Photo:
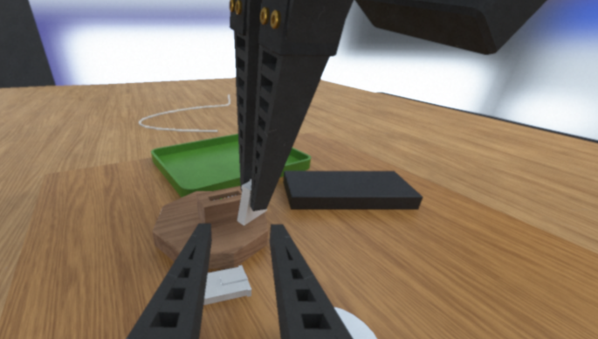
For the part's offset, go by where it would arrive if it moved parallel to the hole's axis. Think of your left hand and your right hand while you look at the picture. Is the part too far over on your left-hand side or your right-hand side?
It's too far over on the right-hand side.

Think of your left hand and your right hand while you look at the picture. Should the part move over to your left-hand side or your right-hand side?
It should move over to the left-hand side.

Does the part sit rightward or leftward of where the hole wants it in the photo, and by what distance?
Rightward, 16.5 mm

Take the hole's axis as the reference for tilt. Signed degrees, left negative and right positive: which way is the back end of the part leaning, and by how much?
+8°

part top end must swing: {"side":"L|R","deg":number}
{"side":"L","deg":8}

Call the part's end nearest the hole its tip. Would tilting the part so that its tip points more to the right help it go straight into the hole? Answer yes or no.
yes

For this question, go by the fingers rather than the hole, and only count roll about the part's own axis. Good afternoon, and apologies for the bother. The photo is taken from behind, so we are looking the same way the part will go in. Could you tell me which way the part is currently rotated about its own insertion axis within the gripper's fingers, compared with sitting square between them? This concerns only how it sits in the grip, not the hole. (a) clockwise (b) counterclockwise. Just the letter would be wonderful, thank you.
b

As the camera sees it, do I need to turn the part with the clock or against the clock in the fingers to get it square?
with

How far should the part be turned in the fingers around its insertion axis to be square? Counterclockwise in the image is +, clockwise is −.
-29°

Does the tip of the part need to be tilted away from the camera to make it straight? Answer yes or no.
no

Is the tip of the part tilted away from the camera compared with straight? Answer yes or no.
yes

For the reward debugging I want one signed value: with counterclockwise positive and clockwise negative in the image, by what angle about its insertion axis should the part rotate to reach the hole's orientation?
-26°

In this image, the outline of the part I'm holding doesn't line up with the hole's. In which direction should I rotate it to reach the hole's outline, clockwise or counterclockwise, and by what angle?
Clockwise, 26°.

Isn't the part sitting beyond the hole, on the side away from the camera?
No

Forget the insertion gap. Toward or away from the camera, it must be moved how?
Away from the camera

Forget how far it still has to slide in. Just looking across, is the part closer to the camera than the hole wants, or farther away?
closer
